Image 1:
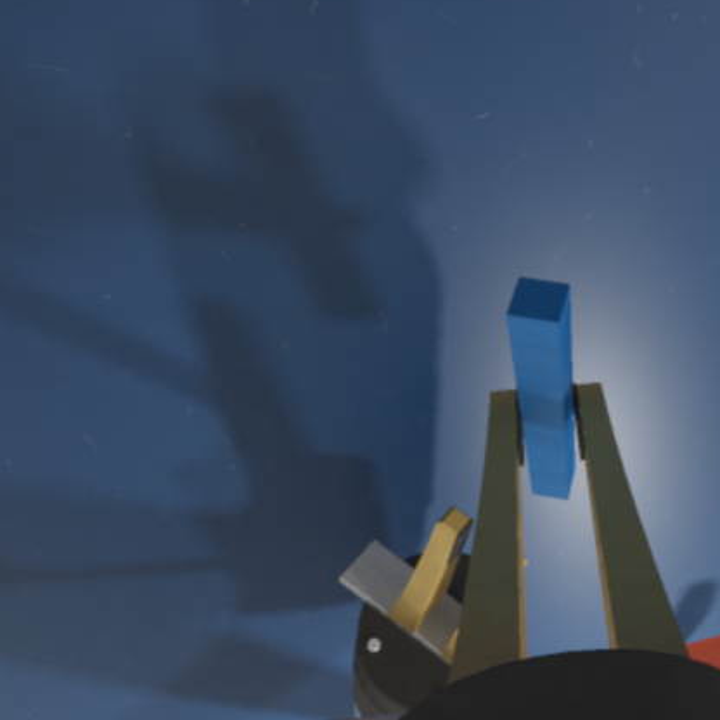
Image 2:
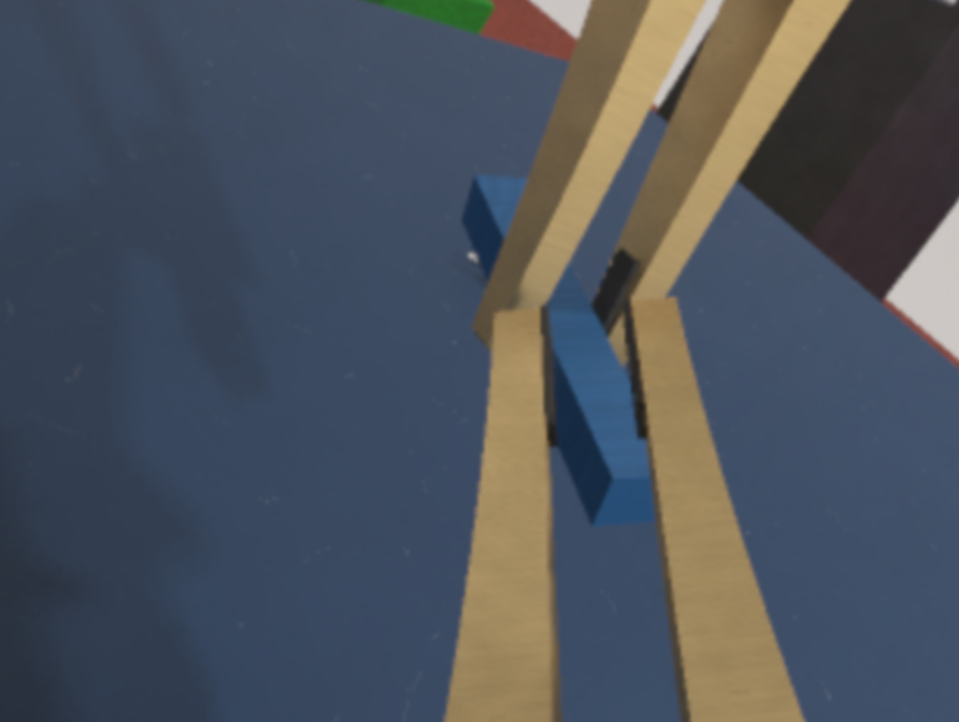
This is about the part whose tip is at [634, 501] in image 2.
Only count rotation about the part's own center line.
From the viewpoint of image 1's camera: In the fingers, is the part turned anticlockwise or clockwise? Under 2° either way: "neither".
clockwise

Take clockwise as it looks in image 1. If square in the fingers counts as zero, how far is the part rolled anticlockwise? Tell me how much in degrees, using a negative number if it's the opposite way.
-17.1

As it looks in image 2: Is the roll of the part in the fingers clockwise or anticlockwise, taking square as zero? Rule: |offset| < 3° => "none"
anticlockwise

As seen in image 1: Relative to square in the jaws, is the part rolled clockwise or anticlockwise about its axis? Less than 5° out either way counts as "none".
clockwise
